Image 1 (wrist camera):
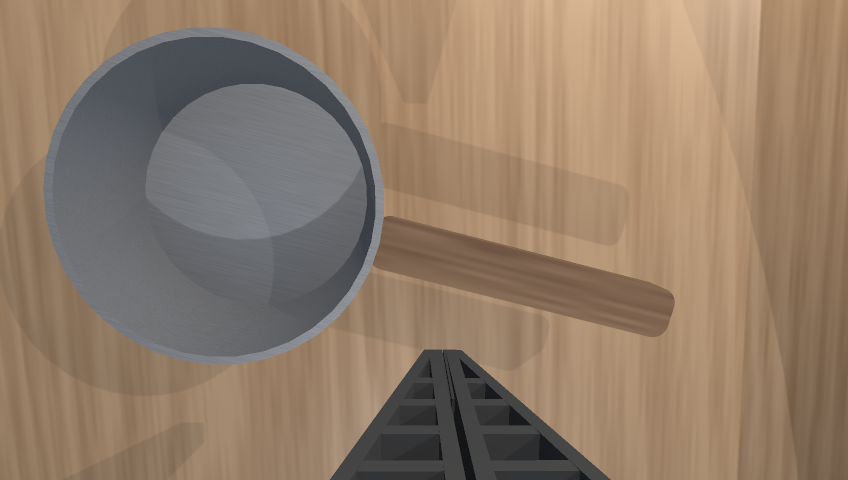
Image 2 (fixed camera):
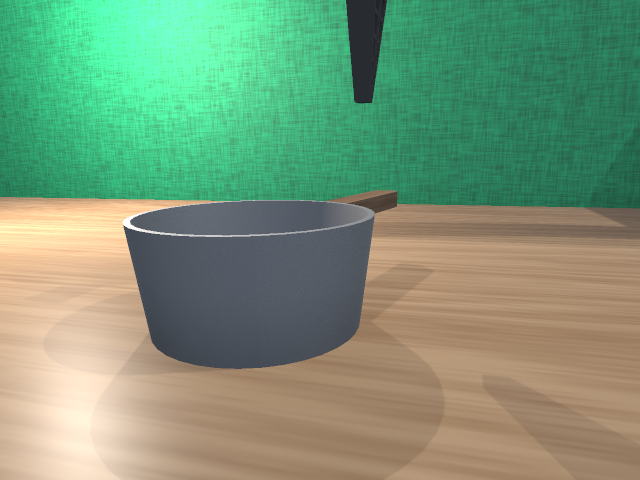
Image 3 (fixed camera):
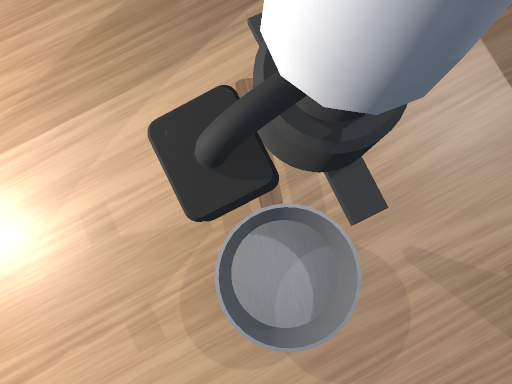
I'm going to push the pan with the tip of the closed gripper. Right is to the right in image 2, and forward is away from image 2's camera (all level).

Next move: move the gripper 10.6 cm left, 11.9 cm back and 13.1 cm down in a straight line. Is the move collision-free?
No
